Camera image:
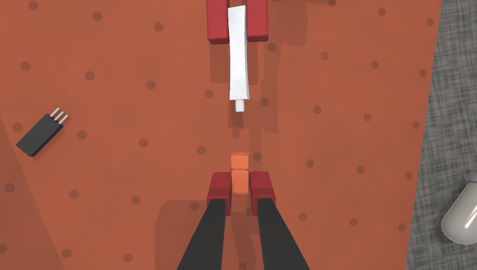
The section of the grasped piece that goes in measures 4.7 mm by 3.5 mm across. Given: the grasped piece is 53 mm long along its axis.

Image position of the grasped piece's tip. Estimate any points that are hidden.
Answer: (240, 111)
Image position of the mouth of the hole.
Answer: (240, 153)
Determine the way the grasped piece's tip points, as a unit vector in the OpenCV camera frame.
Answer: [0.03, 1.00, 0.07]
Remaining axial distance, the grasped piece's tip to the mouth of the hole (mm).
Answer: 24 mm
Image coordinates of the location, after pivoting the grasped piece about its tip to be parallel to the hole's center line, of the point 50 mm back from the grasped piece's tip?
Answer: (239, 11)
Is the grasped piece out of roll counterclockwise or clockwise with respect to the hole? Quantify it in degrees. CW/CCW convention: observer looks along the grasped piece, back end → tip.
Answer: Hard to tell from this view: probably between 17.0° clockwise and 35.0° counterclockwise. I'd look again from closer, or from another side.
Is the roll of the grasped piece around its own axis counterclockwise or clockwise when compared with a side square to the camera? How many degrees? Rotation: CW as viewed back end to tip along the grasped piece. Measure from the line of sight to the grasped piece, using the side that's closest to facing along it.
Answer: Unclear from this view: probably between 46.0° clockwise and 6.0° counterclockwise. I'd look again from closer, or from another side.
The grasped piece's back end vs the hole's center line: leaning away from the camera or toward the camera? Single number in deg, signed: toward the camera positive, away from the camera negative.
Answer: -5.4
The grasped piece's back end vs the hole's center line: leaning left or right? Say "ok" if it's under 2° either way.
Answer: ok
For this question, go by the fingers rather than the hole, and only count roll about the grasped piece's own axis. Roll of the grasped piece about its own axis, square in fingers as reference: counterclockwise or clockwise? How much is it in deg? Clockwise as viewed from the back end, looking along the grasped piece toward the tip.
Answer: Can't tell exactly from this view: probably between 34.0° clockwise and 19.0° counterclockwise. I'd look again from closer, or from another side.
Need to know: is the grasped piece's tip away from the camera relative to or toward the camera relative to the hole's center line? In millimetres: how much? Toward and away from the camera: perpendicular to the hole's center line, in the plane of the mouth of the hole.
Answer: Can't tell exactly from this view: probably between 8 mm toward and 3 mm away. I'd look again from closer, or from another side.
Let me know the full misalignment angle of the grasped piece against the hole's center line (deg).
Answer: 5.5°
